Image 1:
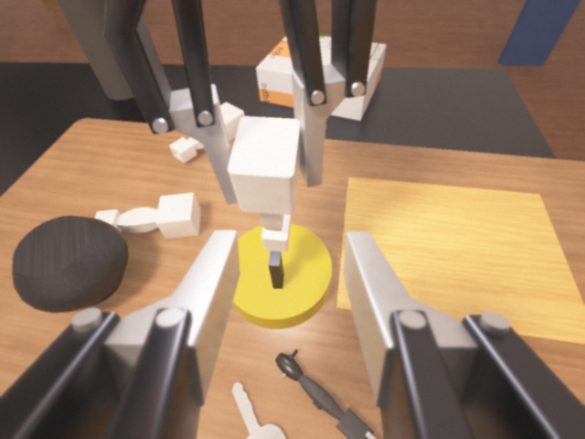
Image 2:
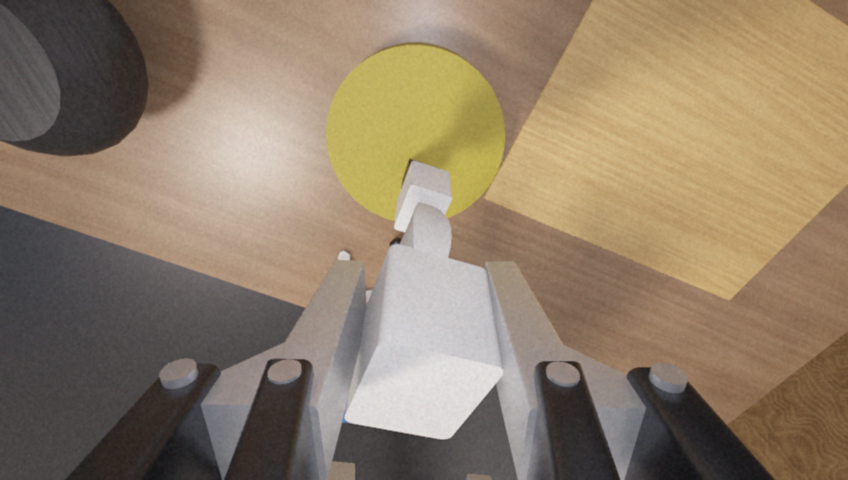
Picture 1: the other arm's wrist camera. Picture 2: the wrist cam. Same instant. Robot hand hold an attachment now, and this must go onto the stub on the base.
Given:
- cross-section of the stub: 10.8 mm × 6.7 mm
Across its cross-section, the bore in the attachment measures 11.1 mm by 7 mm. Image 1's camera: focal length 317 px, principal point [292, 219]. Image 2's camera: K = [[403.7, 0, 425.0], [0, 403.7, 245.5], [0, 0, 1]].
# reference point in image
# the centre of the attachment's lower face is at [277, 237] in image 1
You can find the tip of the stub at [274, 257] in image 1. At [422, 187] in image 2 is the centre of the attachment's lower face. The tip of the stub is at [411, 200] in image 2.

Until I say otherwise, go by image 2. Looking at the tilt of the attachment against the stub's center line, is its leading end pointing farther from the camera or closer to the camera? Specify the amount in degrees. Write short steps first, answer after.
If it were straight, the attachment would be seen about 22° from end-on
It's seen about 30° from end-on
Its tail end leans 30 - 22 = 8° farther from the camera, so its leading end points closer to the camera
Final answer: closer, 8 degrees

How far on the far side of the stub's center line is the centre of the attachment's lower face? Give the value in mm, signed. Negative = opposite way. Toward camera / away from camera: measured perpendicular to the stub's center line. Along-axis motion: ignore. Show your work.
Image 2: leading end at [422, 187], stub at [411, 200]
Image 1: leading end at [277, 237], stub at [274, 257]
Let g be the gap along the axis, d the offset away from image 2's camera, and s the offset to the right in image 2
s ≈ 4.2 mm
In image 2 it looks -4.8 mm out along the axis: 0.4 g + 0.92 d - 0.03 s = -4.8
In image 1 it looks 11.5 mm out along the axis: 0.52 g - 0.85 d + 0.03 s = 11.5
Solving: g = 7.9 mm, d = -8.5 mm
Final answer: -8.5

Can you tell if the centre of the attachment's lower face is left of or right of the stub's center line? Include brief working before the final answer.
Leading end at [422, 187], stub at [411, 200]
Gap along the axis ≈ 7.9 mm
Pushed straight on, it lands at [422, 179]
Its miss has a component of 11.1 px right
Scale that way ≈ 2.66 px/mm
Offset = 11.1 / 2.66 = 4.2 mm
Final answer: right

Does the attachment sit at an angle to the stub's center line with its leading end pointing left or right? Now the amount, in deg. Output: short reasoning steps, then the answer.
Leading end at [422, 187]
50 mm back along its center line: [420, 286]
If it were straight, that would be at [423, 263]
The difference has a component of 1.8 px left
At about 3.96 px/mm, that's 1.8 / 3.96 = 0.5 mm
Its tail end leans asin(0.5 / 50) = 1° that way, so its leading end points right
Final answer: right, 1 degree

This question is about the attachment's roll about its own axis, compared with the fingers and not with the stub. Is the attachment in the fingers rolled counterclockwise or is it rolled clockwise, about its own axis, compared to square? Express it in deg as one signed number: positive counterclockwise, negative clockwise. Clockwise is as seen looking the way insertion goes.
-19
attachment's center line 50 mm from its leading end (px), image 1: [271, 190]
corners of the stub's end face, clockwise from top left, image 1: [270, 250], [281, 250], [279, 265], [268, 265]
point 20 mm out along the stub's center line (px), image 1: [271, 239]
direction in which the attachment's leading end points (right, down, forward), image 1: [0.02, 0.49, 0.87]
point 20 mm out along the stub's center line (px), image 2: [409, 224]
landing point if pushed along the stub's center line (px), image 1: [278, 245]
